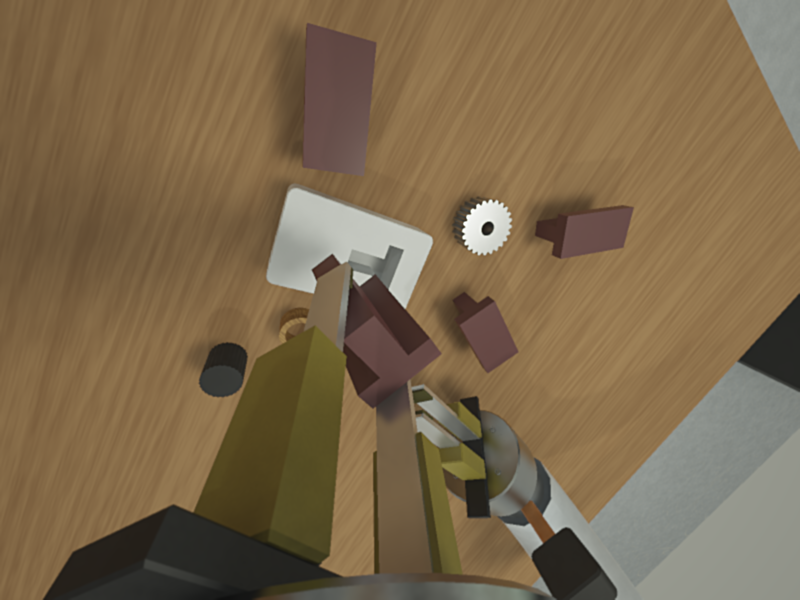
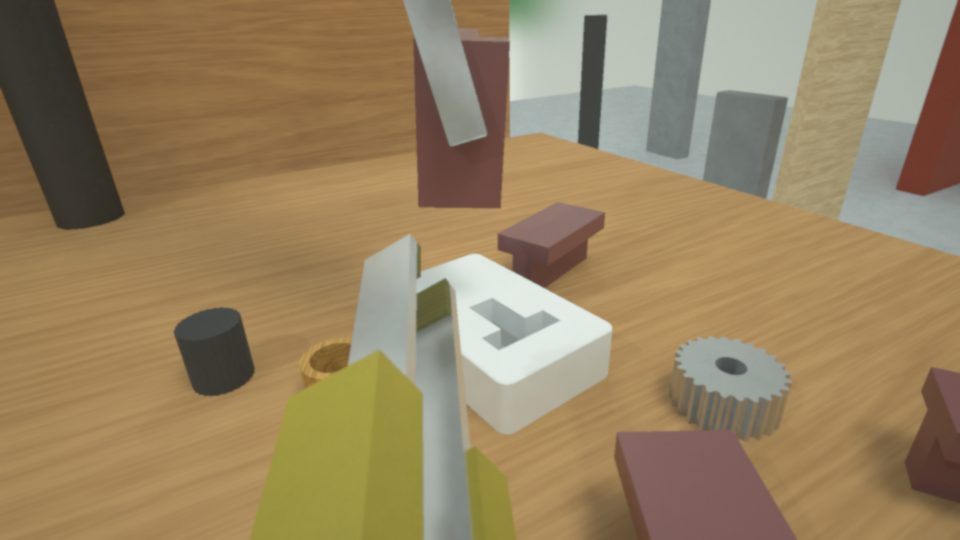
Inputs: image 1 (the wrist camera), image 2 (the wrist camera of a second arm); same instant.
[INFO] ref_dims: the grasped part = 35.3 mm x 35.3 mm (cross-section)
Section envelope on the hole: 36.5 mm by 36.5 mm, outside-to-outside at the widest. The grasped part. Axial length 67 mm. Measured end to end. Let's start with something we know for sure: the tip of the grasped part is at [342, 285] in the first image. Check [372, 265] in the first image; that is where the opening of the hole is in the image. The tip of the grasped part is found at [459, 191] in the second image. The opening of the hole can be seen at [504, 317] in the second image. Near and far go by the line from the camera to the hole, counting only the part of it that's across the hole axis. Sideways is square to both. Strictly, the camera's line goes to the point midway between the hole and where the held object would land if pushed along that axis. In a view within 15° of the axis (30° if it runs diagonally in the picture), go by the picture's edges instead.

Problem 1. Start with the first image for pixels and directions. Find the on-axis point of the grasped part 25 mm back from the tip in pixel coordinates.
[354, 306]
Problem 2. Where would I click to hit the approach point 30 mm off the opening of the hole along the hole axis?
[383, 281]
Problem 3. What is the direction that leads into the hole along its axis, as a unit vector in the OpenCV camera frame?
[-0.30, -0.41, 0.86]
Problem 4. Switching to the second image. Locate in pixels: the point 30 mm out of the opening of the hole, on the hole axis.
[503, 259]
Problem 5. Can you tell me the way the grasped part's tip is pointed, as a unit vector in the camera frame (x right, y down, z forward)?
[-0.03, 0.86, 0.51]
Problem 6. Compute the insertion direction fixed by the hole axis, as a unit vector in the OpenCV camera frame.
[0.03, 0.90, 0.43]
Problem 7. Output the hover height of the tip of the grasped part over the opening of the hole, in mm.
54 mm
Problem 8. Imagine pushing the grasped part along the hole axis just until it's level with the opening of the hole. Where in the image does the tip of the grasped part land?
[464, 293]
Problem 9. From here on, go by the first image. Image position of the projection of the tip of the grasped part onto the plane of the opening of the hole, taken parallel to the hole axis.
[331, 255]
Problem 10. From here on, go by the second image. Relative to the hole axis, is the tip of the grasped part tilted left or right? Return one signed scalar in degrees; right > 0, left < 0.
-3.5
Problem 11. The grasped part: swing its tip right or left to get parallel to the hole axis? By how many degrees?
right, 3.5°
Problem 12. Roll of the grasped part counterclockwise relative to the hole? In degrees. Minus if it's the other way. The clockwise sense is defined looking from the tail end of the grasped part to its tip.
-35.3
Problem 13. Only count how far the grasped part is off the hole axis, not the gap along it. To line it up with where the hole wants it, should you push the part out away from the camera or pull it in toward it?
Pull in
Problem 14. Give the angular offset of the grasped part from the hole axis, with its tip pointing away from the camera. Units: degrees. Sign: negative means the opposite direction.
4.7
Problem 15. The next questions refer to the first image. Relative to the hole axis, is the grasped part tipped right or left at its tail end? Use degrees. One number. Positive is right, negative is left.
4.1
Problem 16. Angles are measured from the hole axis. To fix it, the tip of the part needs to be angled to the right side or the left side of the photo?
It needs to be angled to the right side.
